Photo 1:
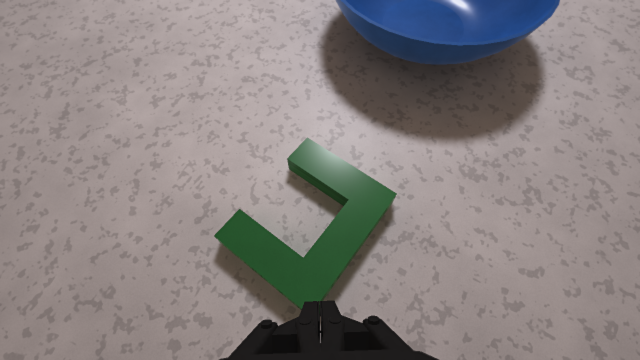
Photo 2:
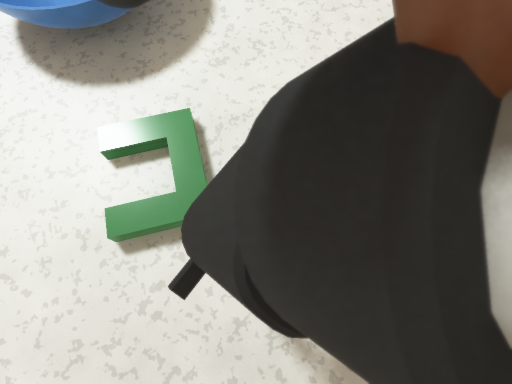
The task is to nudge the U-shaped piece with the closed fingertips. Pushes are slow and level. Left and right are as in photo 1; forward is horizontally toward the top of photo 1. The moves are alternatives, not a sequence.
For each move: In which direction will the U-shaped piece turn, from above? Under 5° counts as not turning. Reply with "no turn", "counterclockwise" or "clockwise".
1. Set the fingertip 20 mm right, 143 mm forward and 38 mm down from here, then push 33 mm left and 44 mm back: counterclockwise
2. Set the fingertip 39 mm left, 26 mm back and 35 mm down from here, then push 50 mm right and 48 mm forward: counterclockwise
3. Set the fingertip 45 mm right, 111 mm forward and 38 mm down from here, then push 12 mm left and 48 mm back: clockwise
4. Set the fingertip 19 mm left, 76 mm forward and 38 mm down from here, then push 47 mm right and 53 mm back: no turn
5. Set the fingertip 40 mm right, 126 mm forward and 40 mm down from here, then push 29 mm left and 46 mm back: no turn
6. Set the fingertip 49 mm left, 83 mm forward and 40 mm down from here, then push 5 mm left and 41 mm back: counterclockwise
